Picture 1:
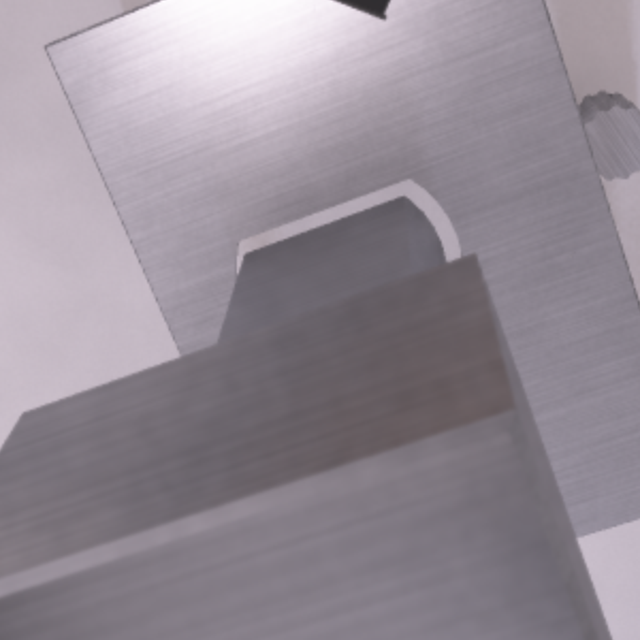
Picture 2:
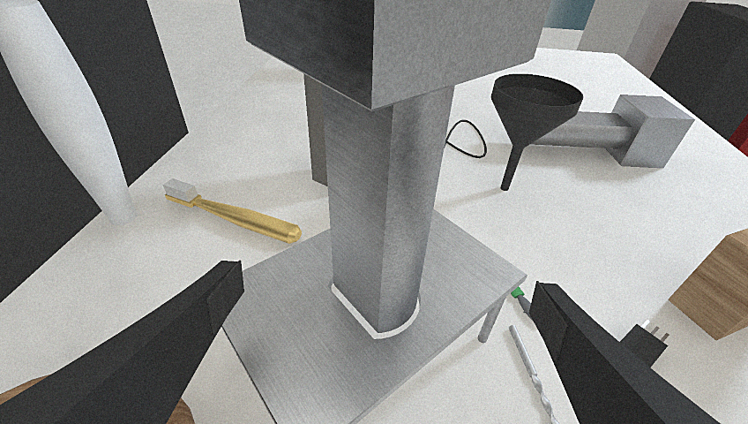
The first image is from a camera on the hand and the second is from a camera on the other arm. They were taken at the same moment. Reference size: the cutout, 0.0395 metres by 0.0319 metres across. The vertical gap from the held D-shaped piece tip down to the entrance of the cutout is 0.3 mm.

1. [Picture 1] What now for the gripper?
It's lined up and straight, so push it straight in.
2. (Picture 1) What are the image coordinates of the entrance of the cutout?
(348, 274)
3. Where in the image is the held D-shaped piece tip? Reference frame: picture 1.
(344, 276)
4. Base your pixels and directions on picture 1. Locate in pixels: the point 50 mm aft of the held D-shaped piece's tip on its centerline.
(337, 382)
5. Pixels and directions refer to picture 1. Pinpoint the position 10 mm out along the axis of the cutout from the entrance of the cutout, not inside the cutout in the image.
(346, 292)
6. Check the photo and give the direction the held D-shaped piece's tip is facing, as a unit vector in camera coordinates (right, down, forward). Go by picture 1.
[0.06, -0.37, 0.93]
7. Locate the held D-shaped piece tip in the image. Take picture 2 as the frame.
(374, 296)
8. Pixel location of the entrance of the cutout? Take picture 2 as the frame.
(372, 295)
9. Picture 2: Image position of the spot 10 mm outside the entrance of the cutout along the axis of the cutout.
(373, 280)
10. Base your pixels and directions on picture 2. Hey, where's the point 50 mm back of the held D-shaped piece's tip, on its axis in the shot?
(378, 200)
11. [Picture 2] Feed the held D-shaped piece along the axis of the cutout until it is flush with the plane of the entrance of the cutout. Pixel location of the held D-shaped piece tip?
(373, 296)
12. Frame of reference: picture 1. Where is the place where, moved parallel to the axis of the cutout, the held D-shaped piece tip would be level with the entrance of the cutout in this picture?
(344, 276)
